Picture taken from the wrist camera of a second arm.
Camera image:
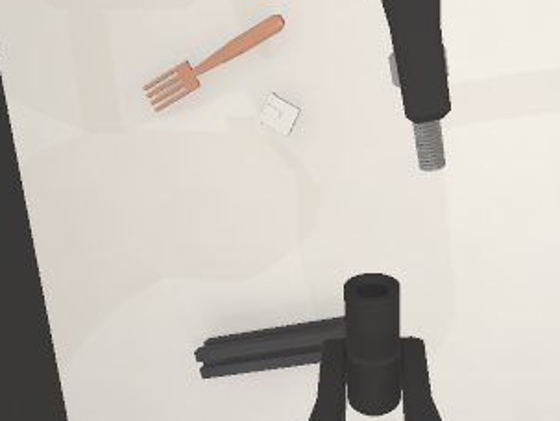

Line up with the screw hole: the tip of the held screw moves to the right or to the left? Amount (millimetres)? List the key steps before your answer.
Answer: Leading end at (432, 165), screw hole at (372, 286)
Gap along the axis ≈ 27.3 mm
Pushed straight in, it lands at (430, 279)
Its miss has a component of 59.0 px to the right
Scale that way ≈ 4.37 px/mm
Offset = 59.0 / 4.37 = 13.5 mm
=> 13.5 mm left

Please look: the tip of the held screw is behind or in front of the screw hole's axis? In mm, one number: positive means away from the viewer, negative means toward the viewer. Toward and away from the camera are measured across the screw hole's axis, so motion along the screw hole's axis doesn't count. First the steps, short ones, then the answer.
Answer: Leading end at (432, 165), screw hole at (372, 286)
Gap along the axis ≈ 27.3 mm
Pushed straight in, it lands at (430, 279)
Its miss has a component of 7.5 px away from the viewer
Scale that way ≈ 2.11 px/mm
Offset = 7.5 / 2.11 = 3.6 mm
=> 3.6
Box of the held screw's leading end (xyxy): [419, 159, 445, 172]
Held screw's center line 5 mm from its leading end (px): (429, 145)
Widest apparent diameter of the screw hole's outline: 33 px
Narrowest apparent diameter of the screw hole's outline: 16 px
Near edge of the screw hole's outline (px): (371, 294)
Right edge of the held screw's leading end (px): (445, 164)
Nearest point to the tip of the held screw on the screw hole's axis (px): (369, 170)
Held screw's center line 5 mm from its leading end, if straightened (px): (432, 143)
